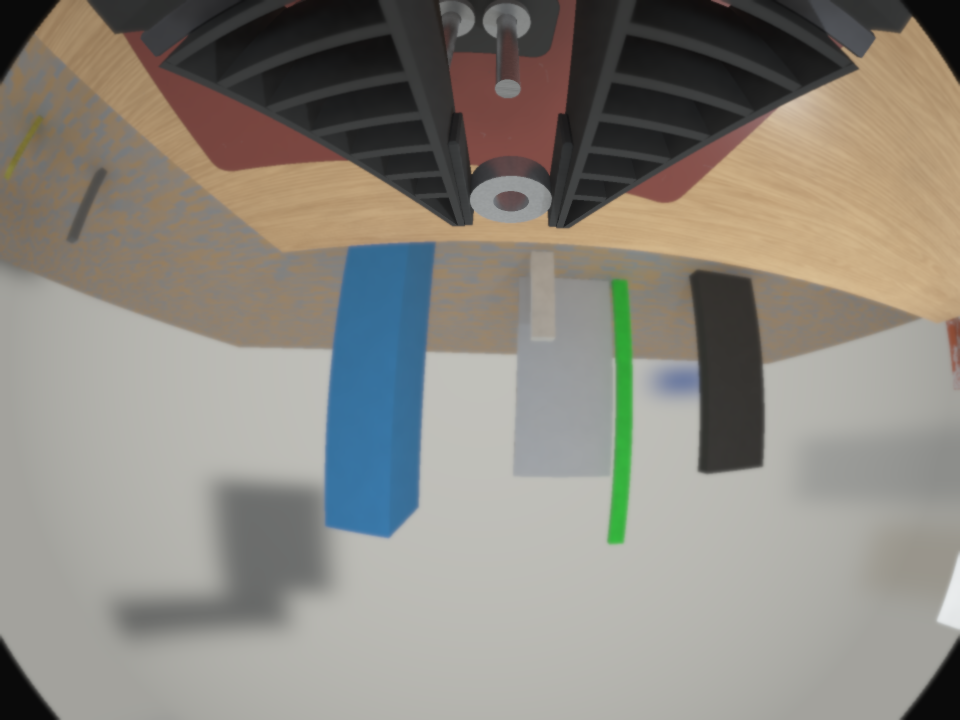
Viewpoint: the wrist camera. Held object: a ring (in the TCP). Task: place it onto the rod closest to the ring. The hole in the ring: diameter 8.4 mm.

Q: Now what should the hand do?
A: Move the ring 0.6 mm left. Then guide it straight on.

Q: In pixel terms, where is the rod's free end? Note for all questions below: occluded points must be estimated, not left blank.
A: x=507, y=88

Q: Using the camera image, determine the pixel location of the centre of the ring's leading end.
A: x=510, y=181

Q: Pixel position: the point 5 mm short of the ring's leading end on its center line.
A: x=510, y=196

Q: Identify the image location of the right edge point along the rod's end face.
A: x=520, y=89

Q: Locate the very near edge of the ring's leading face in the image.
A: x=510, y=154

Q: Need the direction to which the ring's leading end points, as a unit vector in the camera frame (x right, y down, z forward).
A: [0.02, -0.99, 0.17]

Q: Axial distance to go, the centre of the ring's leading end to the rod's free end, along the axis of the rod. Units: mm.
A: 39.7 mm

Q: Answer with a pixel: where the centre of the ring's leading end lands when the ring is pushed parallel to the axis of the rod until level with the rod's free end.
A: x=509, y=89

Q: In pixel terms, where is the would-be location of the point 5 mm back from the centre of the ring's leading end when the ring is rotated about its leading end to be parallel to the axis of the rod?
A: x=510, y=196
